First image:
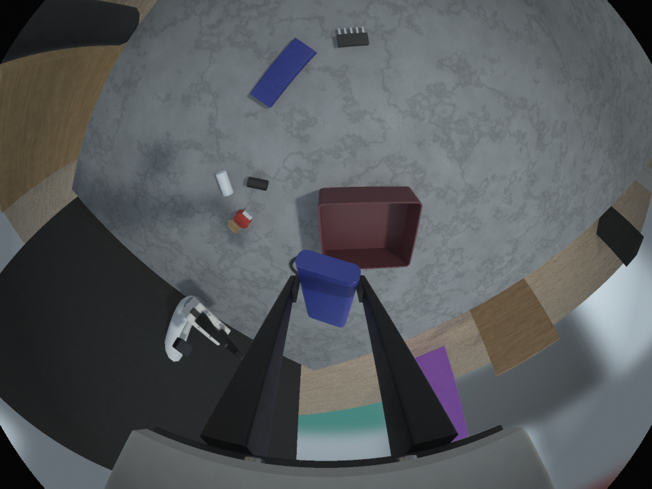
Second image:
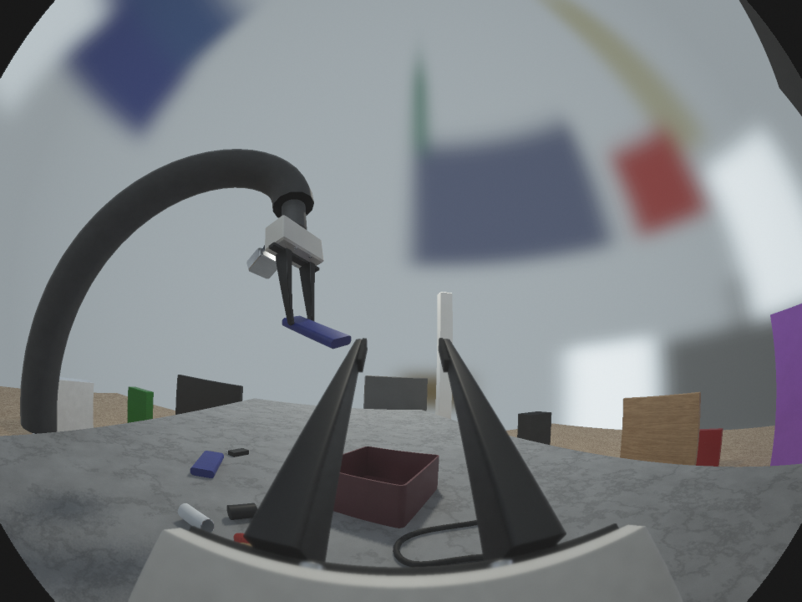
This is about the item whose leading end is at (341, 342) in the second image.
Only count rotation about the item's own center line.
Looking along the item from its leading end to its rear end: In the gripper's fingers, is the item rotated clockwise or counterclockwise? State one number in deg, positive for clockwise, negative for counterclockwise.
-20
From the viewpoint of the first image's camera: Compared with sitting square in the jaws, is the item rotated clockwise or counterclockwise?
Clockwise
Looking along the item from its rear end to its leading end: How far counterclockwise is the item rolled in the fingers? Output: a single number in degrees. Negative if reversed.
-20
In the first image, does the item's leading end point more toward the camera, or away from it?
Away
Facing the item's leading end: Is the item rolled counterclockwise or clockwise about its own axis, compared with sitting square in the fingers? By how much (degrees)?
Counterclockwise, 20°
